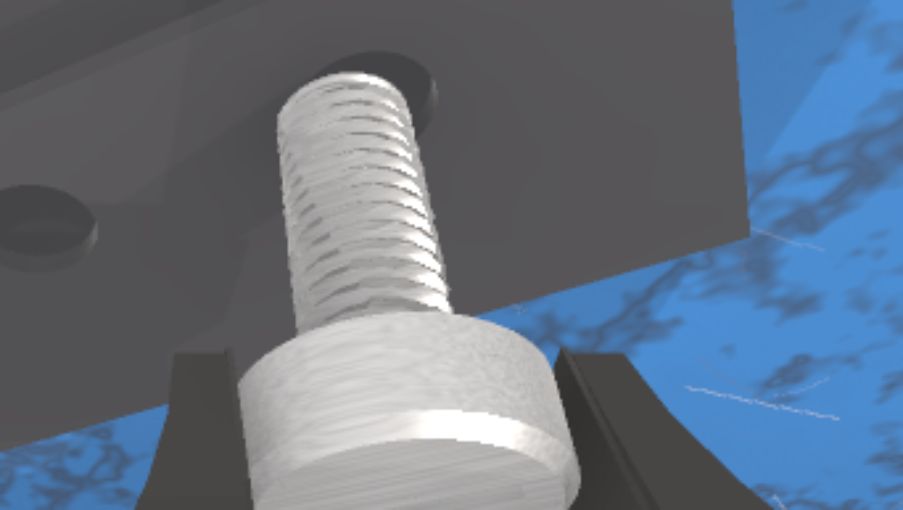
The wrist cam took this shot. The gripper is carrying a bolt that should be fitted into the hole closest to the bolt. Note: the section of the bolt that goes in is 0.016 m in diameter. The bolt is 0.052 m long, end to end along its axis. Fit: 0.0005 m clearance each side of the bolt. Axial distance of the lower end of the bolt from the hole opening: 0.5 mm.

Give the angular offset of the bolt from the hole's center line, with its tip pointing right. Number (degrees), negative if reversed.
2
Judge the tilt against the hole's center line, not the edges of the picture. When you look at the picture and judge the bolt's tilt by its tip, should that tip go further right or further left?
The tip should go further left.
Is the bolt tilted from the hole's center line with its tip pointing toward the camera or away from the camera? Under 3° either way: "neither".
neither
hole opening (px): (364,110)
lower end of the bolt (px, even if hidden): (341,120)
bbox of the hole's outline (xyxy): [293, 51, 436, 162]
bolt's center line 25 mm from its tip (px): (367,281)
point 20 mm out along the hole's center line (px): (392,230)
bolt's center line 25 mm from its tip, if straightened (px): (374,276)
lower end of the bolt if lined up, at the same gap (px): (365,112)
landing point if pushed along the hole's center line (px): (341,118)
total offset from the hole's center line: 2.8 mm
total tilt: 2°
